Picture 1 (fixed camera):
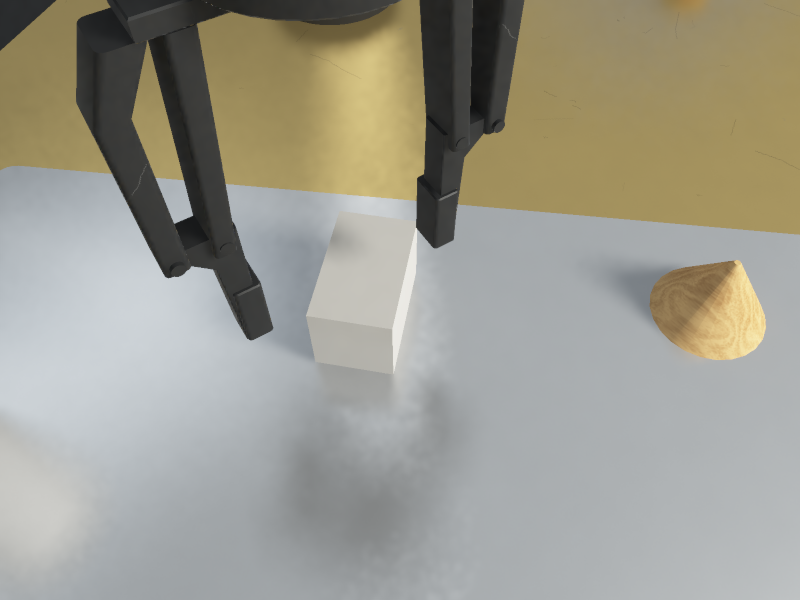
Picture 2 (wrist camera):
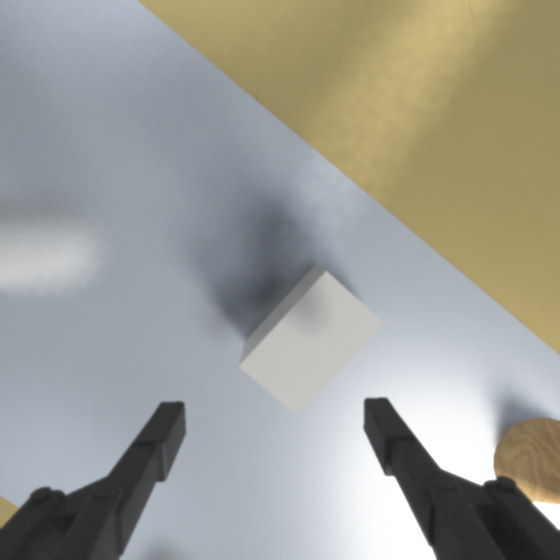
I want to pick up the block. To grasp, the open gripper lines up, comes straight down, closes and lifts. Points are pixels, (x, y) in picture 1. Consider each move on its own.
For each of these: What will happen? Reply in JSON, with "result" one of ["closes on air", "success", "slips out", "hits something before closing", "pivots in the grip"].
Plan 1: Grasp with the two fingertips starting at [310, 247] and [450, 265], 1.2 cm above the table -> {"result": "success"}
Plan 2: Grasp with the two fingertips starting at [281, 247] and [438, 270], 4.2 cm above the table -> {"result": "closes on air"}
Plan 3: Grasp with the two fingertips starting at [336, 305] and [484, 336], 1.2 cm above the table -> {"result": "hits something before closing"}
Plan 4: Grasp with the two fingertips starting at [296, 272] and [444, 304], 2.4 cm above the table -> {"result": "success"}
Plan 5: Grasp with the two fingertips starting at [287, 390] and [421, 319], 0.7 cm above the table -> {"result": "slips out"}
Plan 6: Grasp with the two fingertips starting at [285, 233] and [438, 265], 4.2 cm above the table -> {"result": "closes on air"}
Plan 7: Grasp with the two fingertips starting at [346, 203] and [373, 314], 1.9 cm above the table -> {"result": "hits something before closing"}
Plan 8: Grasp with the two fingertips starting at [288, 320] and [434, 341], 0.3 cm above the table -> {"result": "success"}
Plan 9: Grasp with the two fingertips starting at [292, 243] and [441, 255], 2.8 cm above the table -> {"result": "success"}
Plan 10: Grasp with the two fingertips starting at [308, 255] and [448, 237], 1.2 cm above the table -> {"result": "slips out"}
